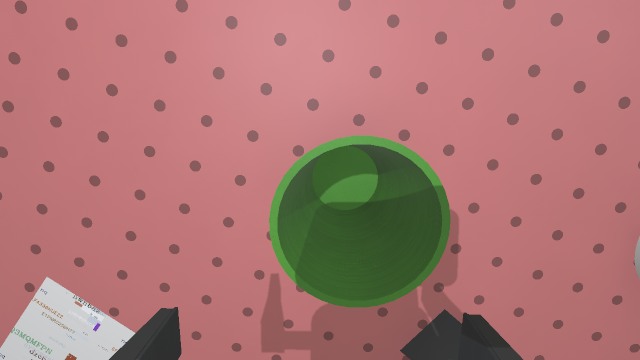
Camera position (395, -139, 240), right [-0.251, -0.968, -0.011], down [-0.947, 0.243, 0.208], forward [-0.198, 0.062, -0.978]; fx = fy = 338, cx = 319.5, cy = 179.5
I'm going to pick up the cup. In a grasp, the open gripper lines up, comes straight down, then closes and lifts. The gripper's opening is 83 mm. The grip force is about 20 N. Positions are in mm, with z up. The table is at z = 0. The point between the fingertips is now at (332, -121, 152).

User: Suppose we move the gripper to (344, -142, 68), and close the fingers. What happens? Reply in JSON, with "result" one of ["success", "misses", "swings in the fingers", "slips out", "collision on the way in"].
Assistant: {"result": "success"}

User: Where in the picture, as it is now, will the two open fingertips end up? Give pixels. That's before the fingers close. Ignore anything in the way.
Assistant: (275, 201) and (432, 204)

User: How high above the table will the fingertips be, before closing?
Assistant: 68 mm

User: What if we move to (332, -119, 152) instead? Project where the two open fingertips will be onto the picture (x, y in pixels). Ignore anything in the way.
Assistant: (172, 332) and (452, 337)

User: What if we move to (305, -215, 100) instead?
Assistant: (445, 262) and (632, 265)
